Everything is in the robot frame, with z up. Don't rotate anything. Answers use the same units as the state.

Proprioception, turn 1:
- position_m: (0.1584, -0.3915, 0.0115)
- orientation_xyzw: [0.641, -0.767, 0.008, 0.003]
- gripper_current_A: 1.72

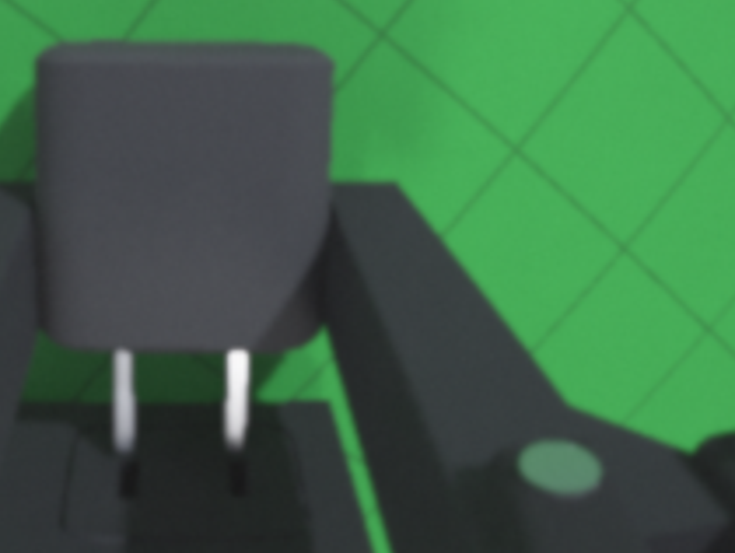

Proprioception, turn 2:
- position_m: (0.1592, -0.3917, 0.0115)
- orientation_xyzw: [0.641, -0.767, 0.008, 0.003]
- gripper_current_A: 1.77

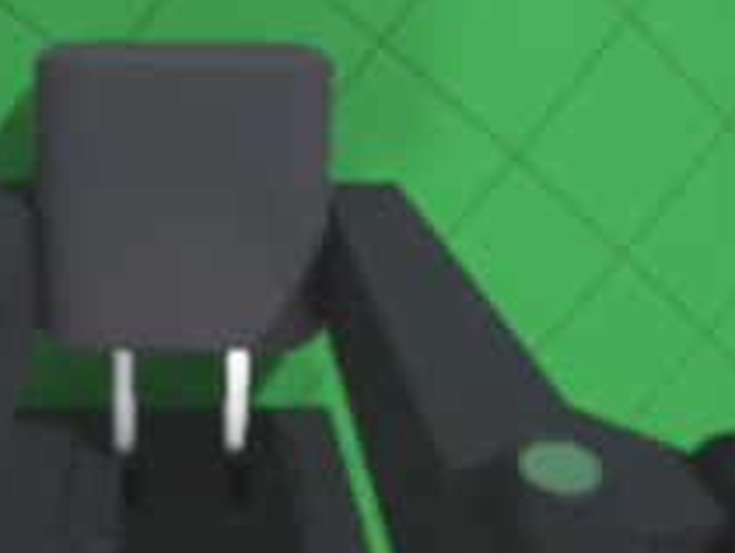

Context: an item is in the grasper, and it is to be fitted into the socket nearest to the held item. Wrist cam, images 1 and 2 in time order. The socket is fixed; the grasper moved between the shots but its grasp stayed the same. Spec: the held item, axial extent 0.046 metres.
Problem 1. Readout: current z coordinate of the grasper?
0.0115
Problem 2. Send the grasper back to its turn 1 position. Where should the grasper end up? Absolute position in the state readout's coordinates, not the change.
(0.1584, -0.3915, 0.0115)
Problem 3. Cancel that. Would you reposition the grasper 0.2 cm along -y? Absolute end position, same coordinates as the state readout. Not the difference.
(0.1592, -0.3937, 0.0115)
